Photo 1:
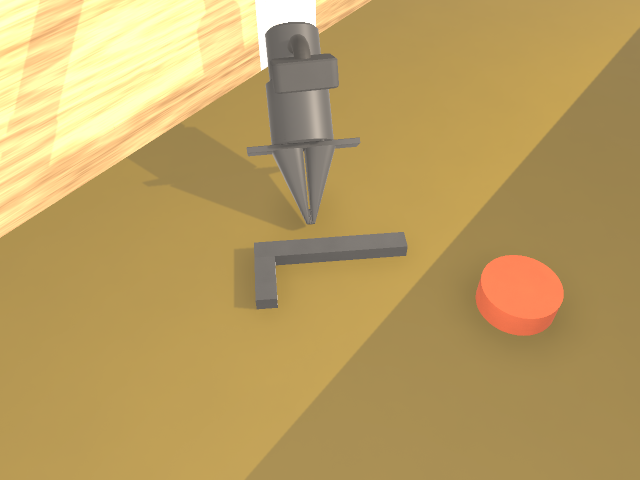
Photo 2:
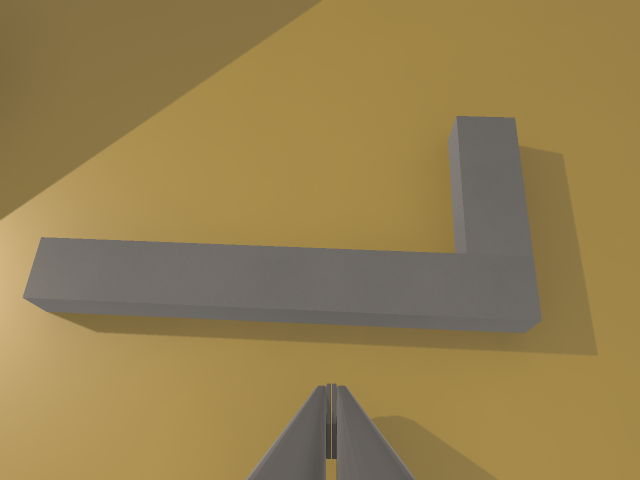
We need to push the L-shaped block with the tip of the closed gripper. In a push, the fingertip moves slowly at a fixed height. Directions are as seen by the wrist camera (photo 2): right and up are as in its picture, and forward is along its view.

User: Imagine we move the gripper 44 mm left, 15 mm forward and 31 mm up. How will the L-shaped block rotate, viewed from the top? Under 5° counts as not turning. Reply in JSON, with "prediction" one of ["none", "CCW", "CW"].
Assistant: {"prediction": "CW"}

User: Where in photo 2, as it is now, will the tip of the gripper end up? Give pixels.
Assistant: (179, 277)

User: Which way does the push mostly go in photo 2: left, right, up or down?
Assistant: left

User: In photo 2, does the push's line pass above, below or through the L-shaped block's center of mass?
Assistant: Below it

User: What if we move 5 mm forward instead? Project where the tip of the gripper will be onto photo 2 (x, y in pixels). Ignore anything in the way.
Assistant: (331, 395)
